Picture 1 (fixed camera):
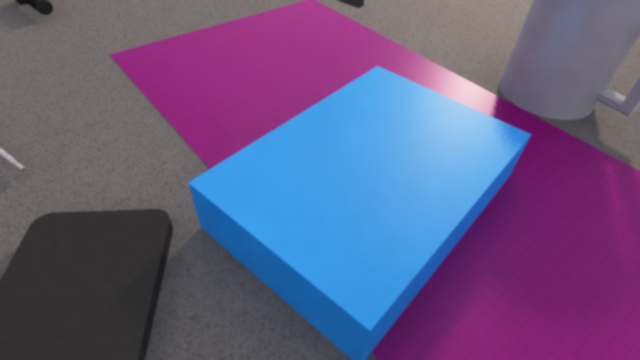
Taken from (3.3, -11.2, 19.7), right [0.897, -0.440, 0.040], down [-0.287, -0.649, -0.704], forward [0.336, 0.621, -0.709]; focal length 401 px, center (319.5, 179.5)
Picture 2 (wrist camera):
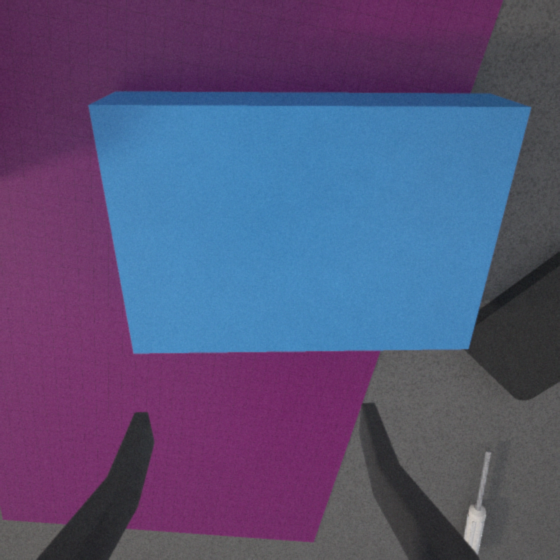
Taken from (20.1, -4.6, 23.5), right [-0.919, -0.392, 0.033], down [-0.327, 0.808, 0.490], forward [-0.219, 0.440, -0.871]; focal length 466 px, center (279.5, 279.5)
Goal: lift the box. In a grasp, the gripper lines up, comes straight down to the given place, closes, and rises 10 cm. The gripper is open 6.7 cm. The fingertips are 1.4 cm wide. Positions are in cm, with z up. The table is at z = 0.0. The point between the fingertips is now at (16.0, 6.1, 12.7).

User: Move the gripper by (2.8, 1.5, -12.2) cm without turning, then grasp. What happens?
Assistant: A finger hits the box on the way in.

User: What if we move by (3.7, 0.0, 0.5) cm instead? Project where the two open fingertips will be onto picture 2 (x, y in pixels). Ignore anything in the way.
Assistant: (24, 408) and (252, 399)

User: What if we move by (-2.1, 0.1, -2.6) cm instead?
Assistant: (218, 392) and (393, 385)

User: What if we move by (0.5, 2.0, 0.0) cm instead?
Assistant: (121, 463) and (320, 455)

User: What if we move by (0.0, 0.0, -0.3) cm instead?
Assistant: (153, 420) and (358, 412)
